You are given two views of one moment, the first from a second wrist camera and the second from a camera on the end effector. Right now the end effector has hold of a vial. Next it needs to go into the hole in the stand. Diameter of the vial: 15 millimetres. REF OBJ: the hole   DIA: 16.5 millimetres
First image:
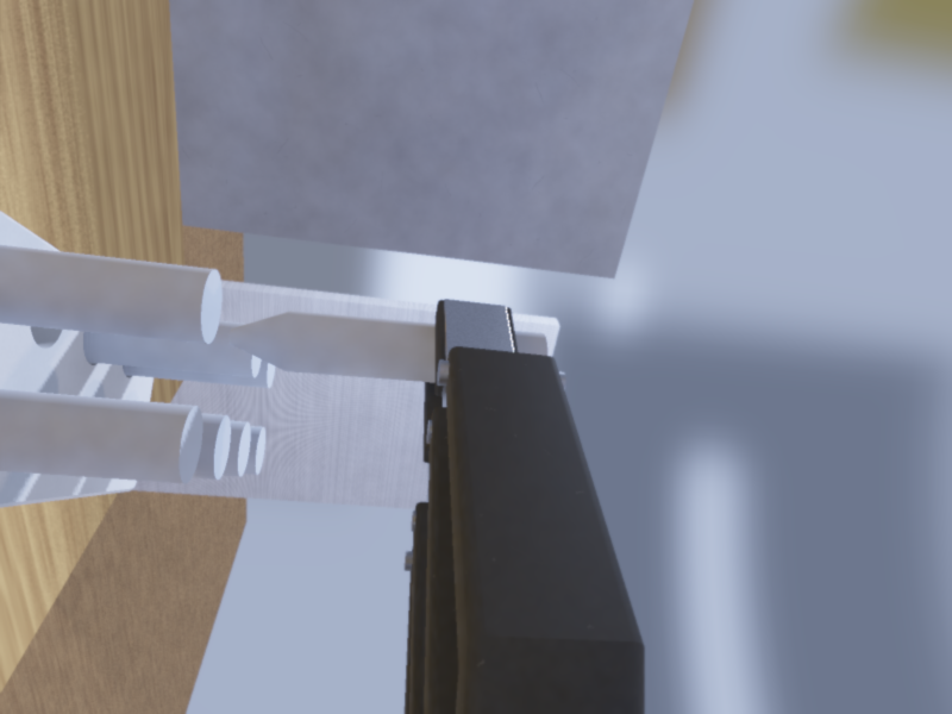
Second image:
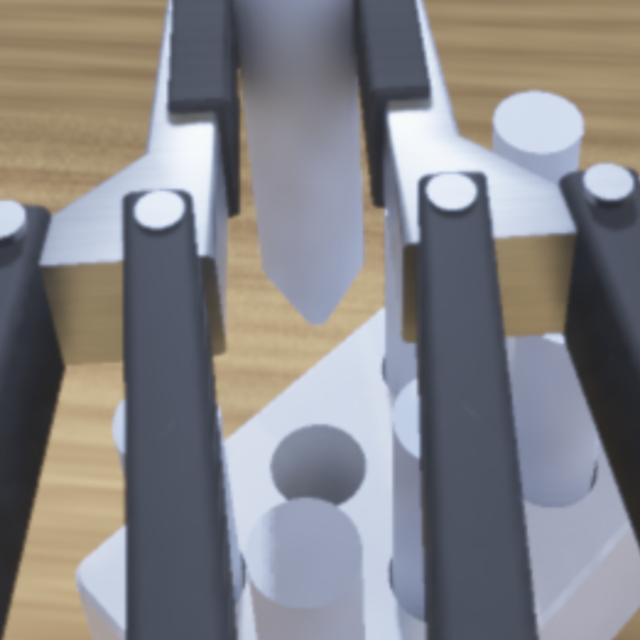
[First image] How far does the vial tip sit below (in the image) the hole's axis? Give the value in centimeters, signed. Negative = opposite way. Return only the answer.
0.10
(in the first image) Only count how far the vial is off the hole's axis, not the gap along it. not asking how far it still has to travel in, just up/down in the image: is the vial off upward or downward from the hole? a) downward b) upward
a
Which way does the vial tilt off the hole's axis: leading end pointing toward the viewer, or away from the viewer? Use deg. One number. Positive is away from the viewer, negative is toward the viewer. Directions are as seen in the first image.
-0.4
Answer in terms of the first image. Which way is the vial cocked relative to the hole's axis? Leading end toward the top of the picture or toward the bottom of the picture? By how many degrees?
1.2 degrees down
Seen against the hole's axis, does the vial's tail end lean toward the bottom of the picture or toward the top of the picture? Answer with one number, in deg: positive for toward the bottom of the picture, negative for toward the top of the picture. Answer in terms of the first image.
-1.2
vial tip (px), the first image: [230, 336]
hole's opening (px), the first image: [48, 313]
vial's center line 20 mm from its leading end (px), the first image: [315, 343]
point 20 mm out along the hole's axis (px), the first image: [140, 322]
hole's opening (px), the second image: [318, 466]
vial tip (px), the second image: [316, 315]
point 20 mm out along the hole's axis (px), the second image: [314, 396]
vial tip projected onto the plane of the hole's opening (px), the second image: [325, 466]
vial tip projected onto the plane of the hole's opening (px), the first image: [49, 317]
